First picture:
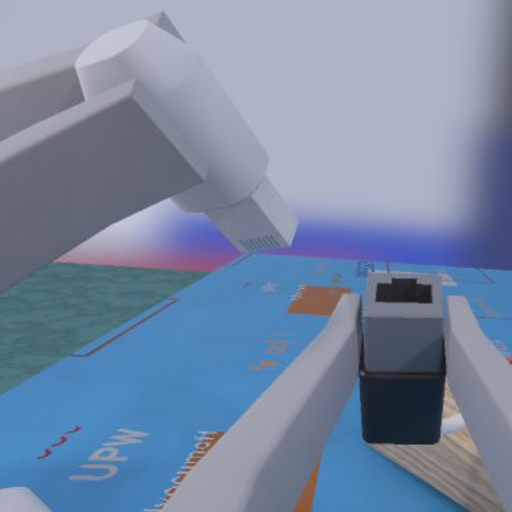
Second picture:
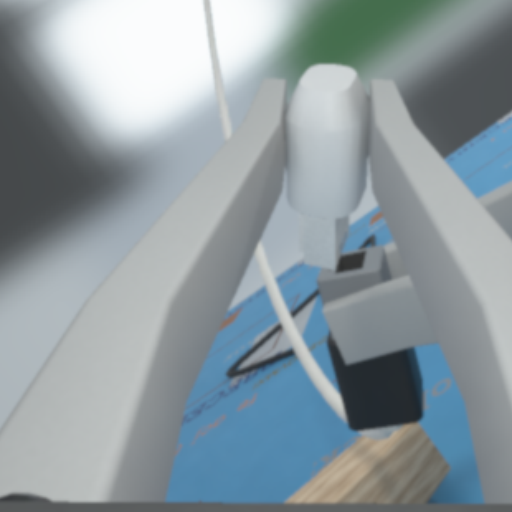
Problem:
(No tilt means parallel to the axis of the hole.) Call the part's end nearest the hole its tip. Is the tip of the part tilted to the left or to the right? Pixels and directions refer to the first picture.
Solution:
The tip is tilted to the right.
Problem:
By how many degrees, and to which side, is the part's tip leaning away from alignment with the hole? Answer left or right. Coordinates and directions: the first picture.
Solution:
22 degrees, right
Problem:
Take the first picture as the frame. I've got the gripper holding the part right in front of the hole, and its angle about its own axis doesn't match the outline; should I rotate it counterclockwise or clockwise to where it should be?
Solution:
Rotate it 10° counterclockwise.
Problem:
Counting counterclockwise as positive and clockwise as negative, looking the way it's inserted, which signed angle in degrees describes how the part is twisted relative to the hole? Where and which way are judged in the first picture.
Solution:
-10°
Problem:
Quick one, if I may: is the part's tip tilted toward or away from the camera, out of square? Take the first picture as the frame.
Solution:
Away
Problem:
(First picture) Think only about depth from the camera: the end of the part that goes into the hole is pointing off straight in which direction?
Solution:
Away from the camera
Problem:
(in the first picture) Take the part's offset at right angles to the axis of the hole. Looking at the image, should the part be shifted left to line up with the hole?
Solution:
No
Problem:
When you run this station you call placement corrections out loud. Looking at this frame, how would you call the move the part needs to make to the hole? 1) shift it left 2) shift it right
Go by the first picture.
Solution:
2
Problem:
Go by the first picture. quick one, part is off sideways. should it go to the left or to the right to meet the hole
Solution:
to the right
